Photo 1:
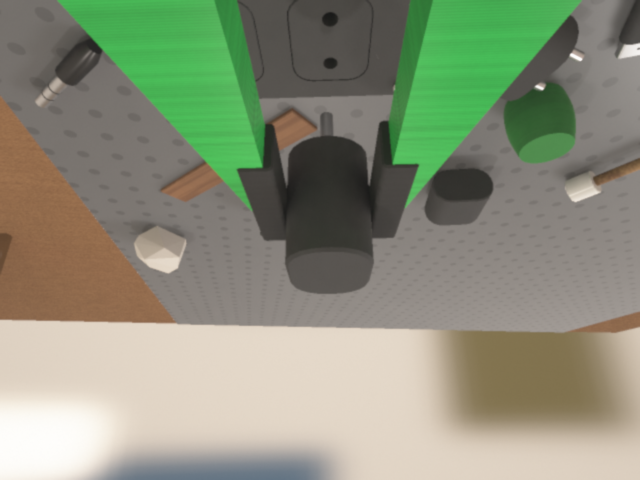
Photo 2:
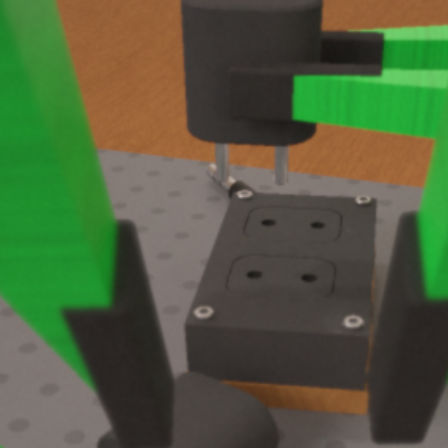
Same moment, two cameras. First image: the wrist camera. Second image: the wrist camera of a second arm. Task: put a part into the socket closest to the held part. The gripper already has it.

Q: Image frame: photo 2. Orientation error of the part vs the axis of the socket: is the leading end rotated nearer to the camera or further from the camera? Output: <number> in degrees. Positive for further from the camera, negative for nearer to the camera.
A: 0

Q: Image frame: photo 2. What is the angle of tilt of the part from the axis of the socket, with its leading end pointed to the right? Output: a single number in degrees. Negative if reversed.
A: -1

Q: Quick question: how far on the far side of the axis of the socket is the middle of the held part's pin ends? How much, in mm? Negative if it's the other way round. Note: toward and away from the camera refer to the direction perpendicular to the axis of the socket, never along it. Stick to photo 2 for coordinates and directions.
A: 3.2

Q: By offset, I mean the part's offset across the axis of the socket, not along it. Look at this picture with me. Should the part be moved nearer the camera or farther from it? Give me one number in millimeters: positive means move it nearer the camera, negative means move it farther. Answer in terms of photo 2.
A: +3.2 mm

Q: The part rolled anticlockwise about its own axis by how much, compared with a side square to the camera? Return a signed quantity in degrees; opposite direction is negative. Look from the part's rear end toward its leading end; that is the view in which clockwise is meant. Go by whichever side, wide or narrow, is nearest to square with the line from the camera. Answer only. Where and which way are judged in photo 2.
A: -8
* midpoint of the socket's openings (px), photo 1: (330, 42)
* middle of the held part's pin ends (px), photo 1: (326, 133)
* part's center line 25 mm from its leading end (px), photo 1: (328, 194)
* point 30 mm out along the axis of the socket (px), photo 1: (332, 107)
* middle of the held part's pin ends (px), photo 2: (251, 181)
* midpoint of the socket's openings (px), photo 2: (281, 276)
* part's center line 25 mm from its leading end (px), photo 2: (251, 101)
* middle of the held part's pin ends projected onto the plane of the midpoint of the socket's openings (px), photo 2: (252, 271)
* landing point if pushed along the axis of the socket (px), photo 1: (325, 65)

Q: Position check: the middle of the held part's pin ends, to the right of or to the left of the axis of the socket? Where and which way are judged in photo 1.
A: left

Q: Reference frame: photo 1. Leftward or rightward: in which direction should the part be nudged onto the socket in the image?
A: Rightward

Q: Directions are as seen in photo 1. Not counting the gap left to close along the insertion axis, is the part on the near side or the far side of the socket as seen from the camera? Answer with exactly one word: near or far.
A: far

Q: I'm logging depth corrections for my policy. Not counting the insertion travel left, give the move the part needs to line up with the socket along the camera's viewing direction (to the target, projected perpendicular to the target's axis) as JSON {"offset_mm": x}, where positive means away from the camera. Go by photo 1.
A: {"offset_mm": -10.3}
